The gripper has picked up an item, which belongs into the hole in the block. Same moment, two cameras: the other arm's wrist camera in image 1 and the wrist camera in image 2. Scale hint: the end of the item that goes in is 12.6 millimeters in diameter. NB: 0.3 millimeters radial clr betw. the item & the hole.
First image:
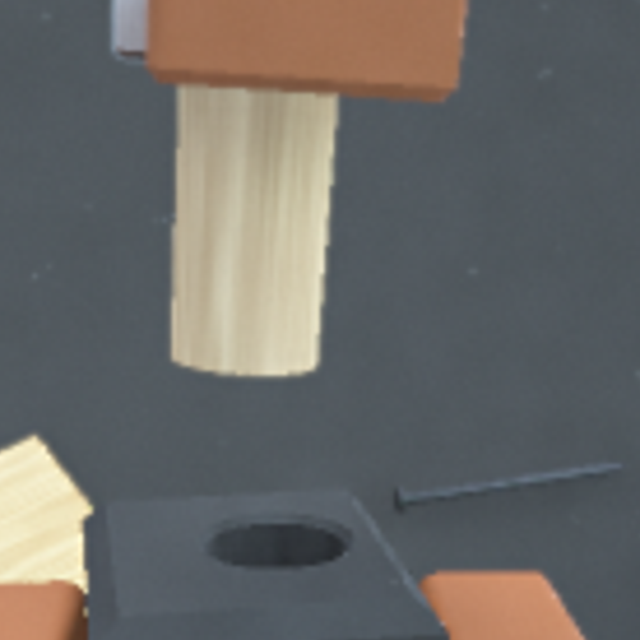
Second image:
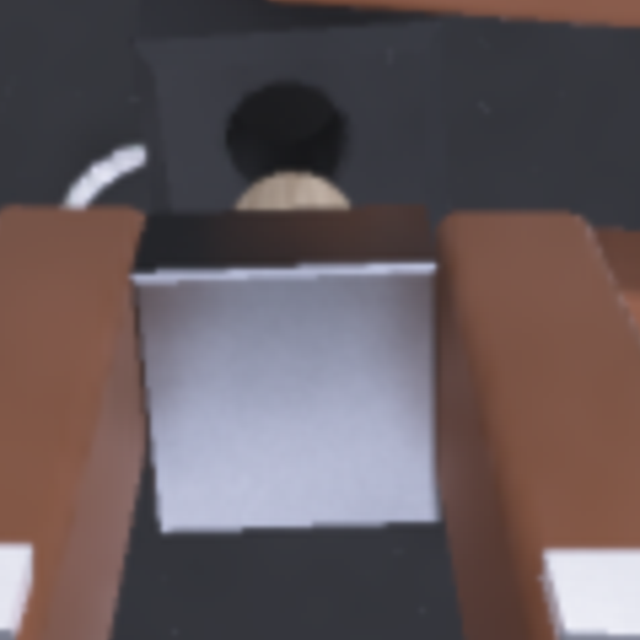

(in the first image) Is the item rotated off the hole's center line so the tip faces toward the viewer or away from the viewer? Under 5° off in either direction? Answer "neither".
neither
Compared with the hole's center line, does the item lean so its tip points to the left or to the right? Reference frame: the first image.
left
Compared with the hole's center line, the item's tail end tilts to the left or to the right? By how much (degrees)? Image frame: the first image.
right, 4°
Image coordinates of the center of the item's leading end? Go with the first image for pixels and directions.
(243, 359)
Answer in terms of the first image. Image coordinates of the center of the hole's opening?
(275, 539)
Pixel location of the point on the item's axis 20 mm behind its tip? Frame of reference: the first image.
(257, 108)
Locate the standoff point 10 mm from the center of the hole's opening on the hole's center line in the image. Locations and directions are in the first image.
(275, 434)
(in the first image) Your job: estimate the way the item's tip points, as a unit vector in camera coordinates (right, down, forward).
[-0.06, 0.91, 0.41]
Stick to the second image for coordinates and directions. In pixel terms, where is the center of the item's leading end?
(292, 233)
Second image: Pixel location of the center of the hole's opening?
(286, 142)
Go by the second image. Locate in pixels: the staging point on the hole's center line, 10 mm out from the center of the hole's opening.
(287, 180)
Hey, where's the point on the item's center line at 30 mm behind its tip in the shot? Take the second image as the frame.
(291, 370)
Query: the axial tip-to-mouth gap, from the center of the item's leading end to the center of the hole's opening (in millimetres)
17 mm
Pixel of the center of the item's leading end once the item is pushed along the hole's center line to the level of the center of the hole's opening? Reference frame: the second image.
(290, 165)
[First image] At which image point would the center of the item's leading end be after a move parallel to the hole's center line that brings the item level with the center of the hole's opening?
(246, 542)
